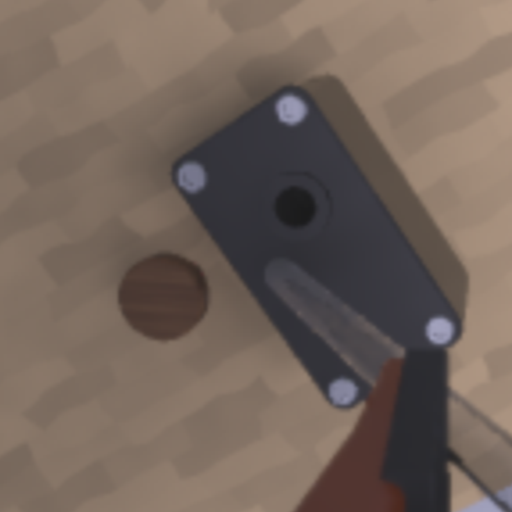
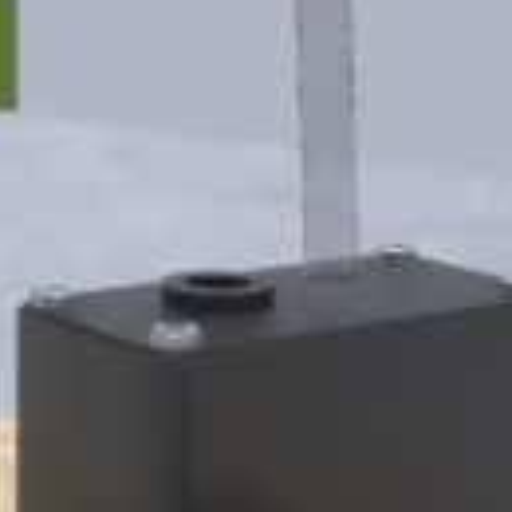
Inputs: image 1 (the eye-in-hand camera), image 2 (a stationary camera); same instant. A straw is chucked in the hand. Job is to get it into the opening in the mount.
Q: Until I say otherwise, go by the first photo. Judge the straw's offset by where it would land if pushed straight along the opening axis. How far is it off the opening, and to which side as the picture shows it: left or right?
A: 3.8 mm to the left
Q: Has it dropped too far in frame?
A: Yes
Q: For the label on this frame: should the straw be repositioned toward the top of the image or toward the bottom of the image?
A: Top
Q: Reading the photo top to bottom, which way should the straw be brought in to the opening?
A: Toward the top
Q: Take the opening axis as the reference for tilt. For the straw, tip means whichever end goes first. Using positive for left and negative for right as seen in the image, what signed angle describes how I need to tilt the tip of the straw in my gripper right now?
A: -21°
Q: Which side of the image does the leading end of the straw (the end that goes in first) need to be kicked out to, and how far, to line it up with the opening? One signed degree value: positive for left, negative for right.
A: -21°
